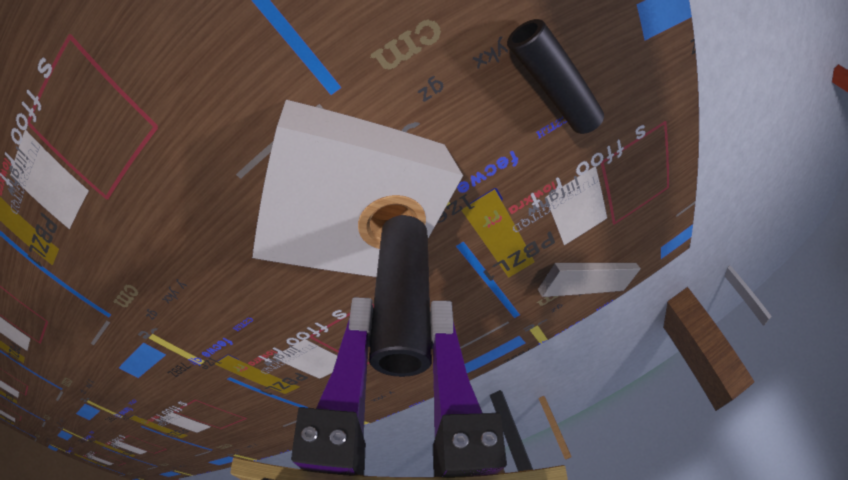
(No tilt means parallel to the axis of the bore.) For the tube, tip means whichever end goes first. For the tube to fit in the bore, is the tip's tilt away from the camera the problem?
Yes

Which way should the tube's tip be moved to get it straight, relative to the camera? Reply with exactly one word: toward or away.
toward

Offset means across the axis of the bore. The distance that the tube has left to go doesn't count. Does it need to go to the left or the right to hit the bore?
left

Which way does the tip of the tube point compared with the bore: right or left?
Right

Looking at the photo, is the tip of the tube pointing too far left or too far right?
It's pointing too far right.

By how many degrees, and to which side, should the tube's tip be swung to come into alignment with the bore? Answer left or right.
12 degrees, left
